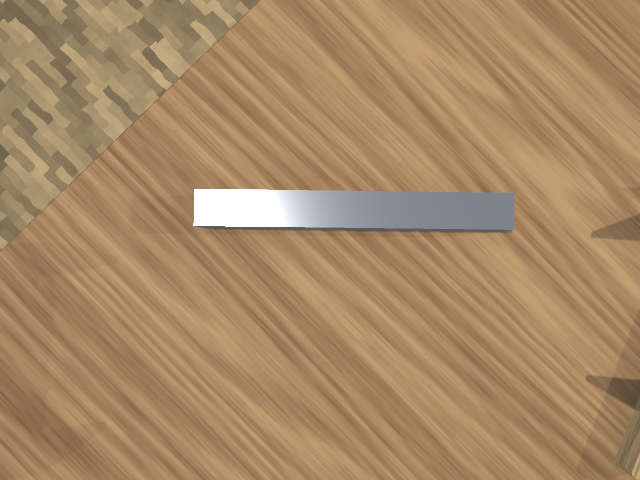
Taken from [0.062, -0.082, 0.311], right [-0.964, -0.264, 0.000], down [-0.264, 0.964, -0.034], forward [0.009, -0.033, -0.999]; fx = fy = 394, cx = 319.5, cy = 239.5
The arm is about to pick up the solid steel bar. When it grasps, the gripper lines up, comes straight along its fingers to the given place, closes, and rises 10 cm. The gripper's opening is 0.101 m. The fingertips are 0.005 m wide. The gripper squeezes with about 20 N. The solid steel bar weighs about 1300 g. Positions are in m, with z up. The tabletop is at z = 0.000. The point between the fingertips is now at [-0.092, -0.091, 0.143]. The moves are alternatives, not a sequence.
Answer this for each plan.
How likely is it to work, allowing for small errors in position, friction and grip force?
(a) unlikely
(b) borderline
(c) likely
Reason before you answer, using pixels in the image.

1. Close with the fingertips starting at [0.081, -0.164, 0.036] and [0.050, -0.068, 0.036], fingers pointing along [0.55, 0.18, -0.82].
Open fingertips: [324, 133] and [331, 277]
Their height above the table: 0.036 m
Way in: clear.
Between the pads: nothing. They close 0.010 m short of it.
Answer: a

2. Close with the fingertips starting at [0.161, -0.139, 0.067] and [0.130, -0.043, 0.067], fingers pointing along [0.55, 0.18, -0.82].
Open fingertips: [190, 123] and [196, 285]
Their height above the table: 0.067 m
Way in: clear.
Between the pads: nothing. They close 0.068 m to the side of it.
Answer: a

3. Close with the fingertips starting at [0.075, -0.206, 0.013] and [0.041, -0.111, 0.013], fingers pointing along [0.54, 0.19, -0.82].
Open fingertips: [346, 93] and [356, 223]
Their height above the table: 0.013 m
Way in: a finger hits the solid steel bar at [375, 225].
Answer: a

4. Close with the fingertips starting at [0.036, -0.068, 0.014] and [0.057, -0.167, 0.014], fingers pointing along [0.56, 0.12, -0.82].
Open fingertips: [347, 280] and [355, 147]
Their height above the table: 0.014 m
Way in: clear.
The fingers overlap it by 0.016 m from their tips.
Width at the pads: 0.027 m
Once gripped, the pads press on it head-on.
Weight: about 1300 g
Center of mass: [352, 211]
The pads can hold that.
Answer: c

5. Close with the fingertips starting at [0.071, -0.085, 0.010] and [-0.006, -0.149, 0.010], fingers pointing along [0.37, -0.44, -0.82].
Open fingertips: [309, 247] and [428, 192]
Their height above the table: 0.010 m
Way in: a finger hits the solid steel bar at [447, 204].
Answer: a

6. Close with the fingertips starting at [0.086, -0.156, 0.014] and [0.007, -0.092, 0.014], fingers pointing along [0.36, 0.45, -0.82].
Open fingertips: [315, 151] and [393, 259]
Their height above the table: 0.014 m
Way in: clear.
The fingers overlap it by 0.018 m from their tips.
They meet a corner or a slope.
That's too steep for friction to hold.
Answer: a
